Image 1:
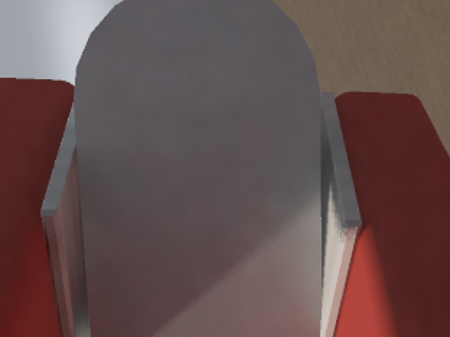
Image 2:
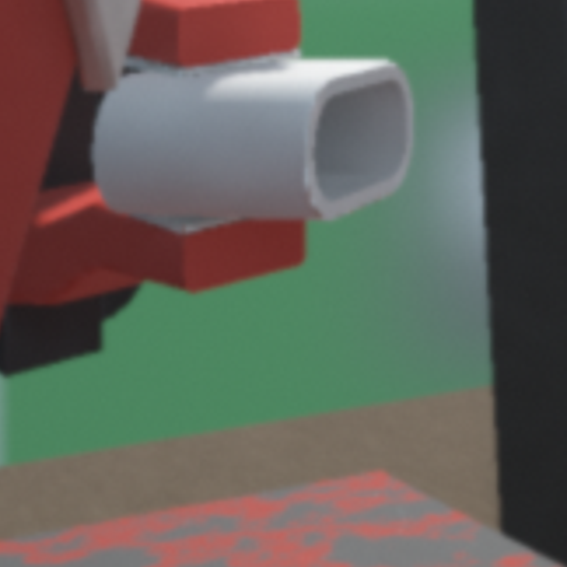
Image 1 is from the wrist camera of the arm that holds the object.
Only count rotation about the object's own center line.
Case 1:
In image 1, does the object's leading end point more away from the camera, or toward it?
Away
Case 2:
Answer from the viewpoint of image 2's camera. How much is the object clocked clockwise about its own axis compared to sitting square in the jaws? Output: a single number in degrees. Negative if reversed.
4
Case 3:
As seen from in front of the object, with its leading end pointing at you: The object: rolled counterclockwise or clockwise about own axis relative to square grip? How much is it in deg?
Clockwise, 4°
